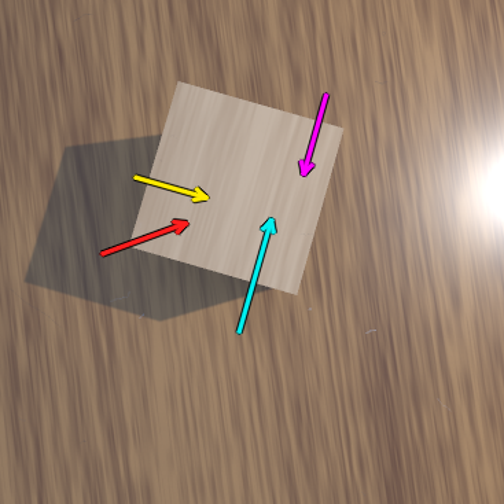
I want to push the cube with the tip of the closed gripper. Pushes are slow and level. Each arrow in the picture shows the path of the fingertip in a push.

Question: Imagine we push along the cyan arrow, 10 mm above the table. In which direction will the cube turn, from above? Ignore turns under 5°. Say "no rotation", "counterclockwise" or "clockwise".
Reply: counterclockwise
